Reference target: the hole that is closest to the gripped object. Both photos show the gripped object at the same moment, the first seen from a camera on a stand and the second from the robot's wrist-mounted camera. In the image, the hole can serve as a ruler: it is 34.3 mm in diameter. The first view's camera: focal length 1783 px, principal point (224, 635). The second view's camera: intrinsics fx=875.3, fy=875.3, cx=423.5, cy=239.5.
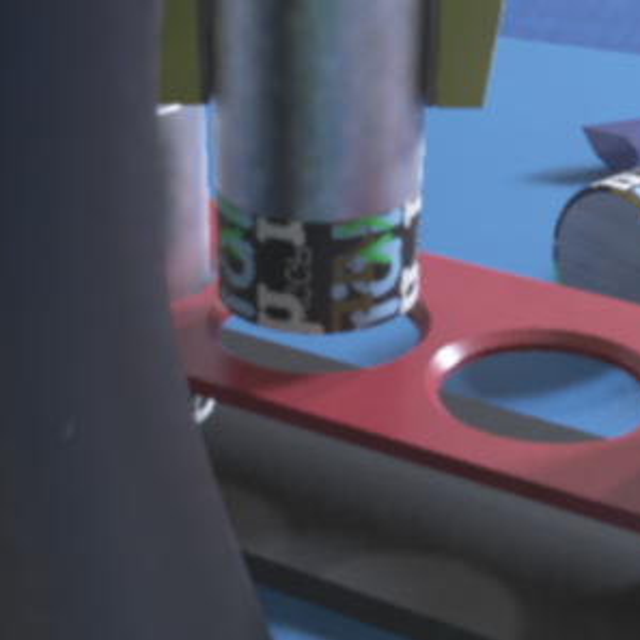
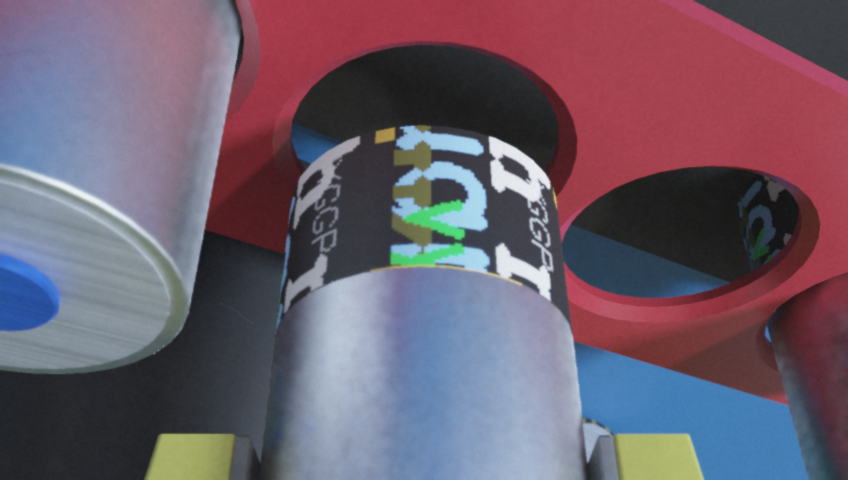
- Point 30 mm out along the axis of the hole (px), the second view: (425, 369)
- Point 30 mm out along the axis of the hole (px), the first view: (319, 148)
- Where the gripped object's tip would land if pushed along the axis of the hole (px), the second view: (423, 175)
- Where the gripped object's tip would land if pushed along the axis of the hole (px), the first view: (316, 328)
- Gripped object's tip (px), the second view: (423, 216)
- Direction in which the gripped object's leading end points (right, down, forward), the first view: [0.02, 0.81, 0.59]
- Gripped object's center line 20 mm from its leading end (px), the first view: (317, 175)
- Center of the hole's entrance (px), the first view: (318, 319)
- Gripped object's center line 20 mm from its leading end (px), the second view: (423, 357)
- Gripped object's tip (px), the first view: (316, 291)
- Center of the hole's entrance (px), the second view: (424, 158)

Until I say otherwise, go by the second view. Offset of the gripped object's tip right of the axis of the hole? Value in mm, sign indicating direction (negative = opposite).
-0.1

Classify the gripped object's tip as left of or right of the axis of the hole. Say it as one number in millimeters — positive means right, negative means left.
-0.1

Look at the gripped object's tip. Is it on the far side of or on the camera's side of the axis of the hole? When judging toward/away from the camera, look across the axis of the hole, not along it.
Far side

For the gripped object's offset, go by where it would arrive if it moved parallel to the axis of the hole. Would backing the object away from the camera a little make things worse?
Yes
